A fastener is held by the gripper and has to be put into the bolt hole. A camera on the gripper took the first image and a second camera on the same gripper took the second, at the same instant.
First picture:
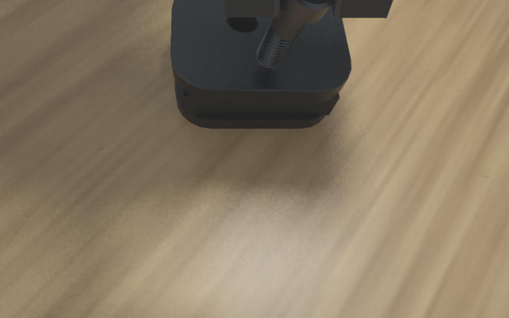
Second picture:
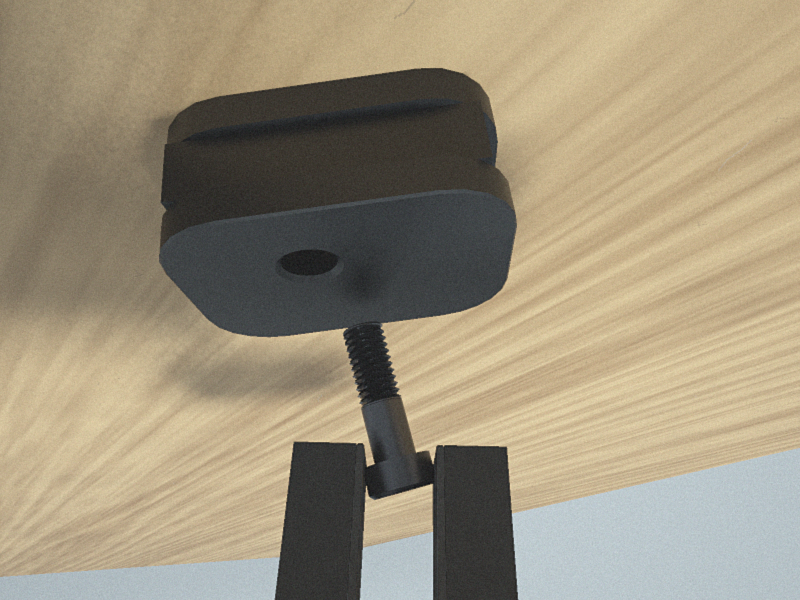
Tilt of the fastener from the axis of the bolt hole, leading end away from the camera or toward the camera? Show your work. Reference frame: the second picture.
If it were straight, the fastener would be seen about 67° from end-on
It's seen about 74° from end-on
Its rear end leans 74 - 67 = 7° away from the camera, so its leading end points toward the camera
Answer: Toward

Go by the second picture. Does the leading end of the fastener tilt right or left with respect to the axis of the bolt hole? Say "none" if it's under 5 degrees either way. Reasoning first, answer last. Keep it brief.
Leading end at (362, 328)
30 mm back along its center line: (402, 486)
If it were straight, that would be at (376, 489)
The difference has a component of 27.3 px right
At about 5.77 px/mm, that's 27.3 / 5.77 = 4.7 mm
Its rear end leans asin(4.7 / 30) = 9° that way, so its leading end points left
Answer: Left

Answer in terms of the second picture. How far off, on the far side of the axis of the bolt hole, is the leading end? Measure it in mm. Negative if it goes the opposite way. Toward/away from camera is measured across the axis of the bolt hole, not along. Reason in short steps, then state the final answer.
The second picture: leading end at (362, 328), bolt hole at (309, 267)
The first picture: leading end at (268, 57), bolt hole at (243, 19)
Let g be the gap along the axis, d the offset away from the second picture's camera, and s the offset to the right in the second picture
s ≈ 8.4 mm
In the second picture it looks 12.1 mm out along the axis: 0.87 g + 0.49 d - 0.02 s = 12.1
In the first picture it looks -9.3 mm out along the axis: 0.71 g - 0.7 d + 0.01 s = -9.3
Solving: g = 4.2 mm, d = 17.6 mm
Answer: +17.6

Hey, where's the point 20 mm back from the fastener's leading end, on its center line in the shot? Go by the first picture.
(293, 14)

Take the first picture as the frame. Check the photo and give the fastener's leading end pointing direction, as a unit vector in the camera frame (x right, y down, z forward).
[-0.27, 0.26, 0.93]

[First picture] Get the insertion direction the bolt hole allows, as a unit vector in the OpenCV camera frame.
[-0.13, 0.40, 0.91]

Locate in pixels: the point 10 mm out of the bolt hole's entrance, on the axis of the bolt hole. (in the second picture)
(312, 321)

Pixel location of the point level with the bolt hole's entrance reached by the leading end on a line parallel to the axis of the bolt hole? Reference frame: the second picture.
(360, 308)

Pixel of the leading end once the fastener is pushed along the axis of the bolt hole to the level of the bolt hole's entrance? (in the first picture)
(265, 65)

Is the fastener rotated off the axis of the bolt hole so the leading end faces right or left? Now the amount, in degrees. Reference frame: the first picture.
Left, 10 degrees

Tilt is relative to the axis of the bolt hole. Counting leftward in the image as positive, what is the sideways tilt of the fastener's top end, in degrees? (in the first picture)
-10°
